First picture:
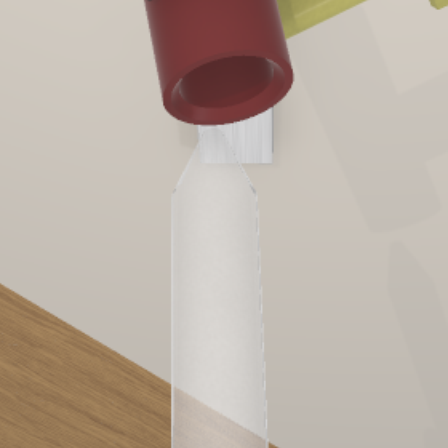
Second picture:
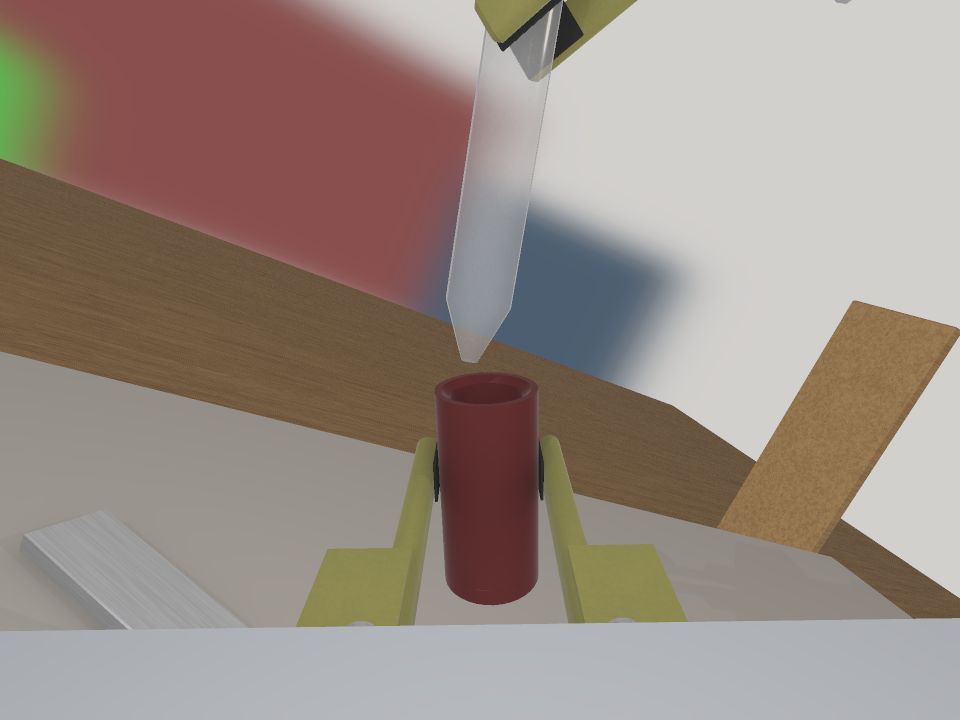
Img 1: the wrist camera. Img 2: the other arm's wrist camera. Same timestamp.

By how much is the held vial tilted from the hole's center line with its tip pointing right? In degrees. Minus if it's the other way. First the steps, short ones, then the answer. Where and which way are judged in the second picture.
Tip at (469, 360)
50 mm back along its center line: (502, 152)
If it were straight, that would be at (461, 146)
The difference has a component of 41.4 px right
At about 4.38 px/mm, that's 41.4 / 4.38 = 9.5 mm
Its back end leans asin(9.5 / 50) = 11° that way, so its tip points left
Answer: -11
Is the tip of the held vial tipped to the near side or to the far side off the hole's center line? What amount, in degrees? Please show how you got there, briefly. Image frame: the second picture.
If it were straight, the held vial would be seen about 74° from end-on
It's seen about 79° from end-on
Its back end leans 79 - 74 = 5° to the far side, so its tip points to the near side
Answer: near side, 5°
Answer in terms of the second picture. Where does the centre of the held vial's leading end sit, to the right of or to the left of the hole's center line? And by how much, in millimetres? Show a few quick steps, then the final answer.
Tip at (469, 360), hole at (486, 387)
Gap along the axis ≈ 5.2 mm
Pushed straight in, it lands at (470, 380)
Its miss has a component of 15.7 px left
Scale that way ≈ 4.04 px/mm
Offset = 15.7 / 4.04 = 3.9 mm
Answer: left, 3.9 mm
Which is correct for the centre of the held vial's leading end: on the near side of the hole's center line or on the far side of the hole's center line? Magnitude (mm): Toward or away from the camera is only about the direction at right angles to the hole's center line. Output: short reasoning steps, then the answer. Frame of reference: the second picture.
The second picture: tip at (469, 360), hole at (486, 387)
The first picture: tip at (213, 134), hole at (228, 90)
Let g be the gap along the axis, d the offset away from the second picture's camera, and s the offset to the right in the second picture
s ≈ -3.9 mm
In the second picture it looks 6.9 mm out along the axis: 0.94 g + 0.33 d + 0.01 s = 6.9
In the first picture it looks -4.6 mm across the axis (right is positive): -0.95 d - 0.32 s = -4.6
Solving: g = 5.2 mm, d = 6.2 mm
Answer: far side, 6.2 mm
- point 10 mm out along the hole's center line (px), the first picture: (238, 137)
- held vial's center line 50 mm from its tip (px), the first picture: (218, 376)
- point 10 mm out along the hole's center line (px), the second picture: (484, 348)
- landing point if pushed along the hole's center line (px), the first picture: (208, 110)
